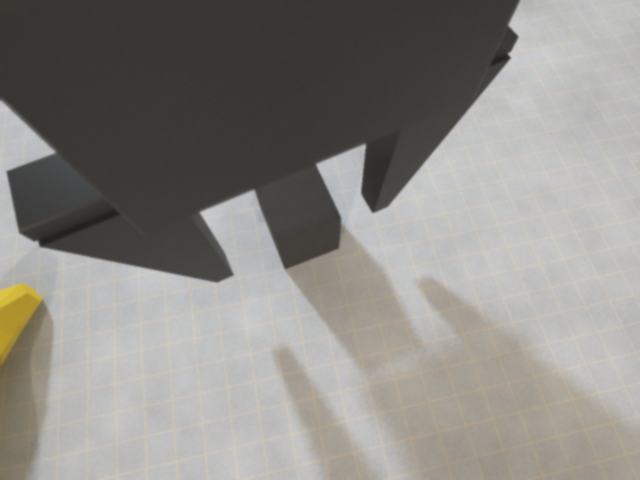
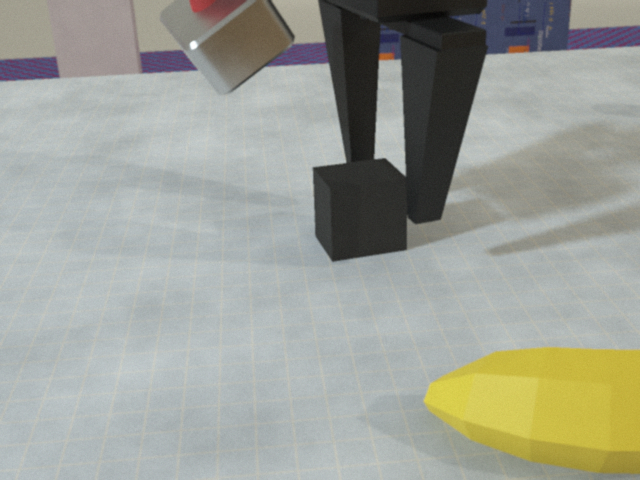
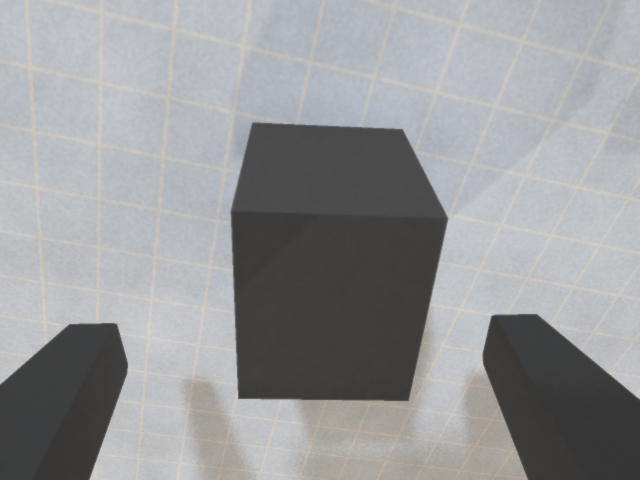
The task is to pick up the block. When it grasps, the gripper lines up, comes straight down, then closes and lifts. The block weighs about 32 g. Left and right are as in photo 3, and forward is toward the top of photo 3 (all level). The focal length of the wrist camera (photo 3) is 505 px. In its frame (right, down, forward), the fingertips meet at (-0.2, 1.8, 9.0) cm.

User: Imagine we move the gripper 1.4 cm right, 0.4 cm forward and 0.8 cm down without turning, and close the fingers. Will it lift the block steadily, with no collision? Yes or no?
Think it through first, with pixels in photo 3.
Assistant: Open fingertips: (208, 298) and (550, 291)
Their height above the table: 1.7 cm
Way in: clear.
The fingers overlap it by 1.8 cm from their tips.
Width at the pads: 2.9 cm
Once gripped, the pads press on it head-on.
Weight: about 32 g
Center of mass: (326, 254), 1.0 cm horizontally from the middle of where it's gripped
The pads can hold that.
Answer: Yes
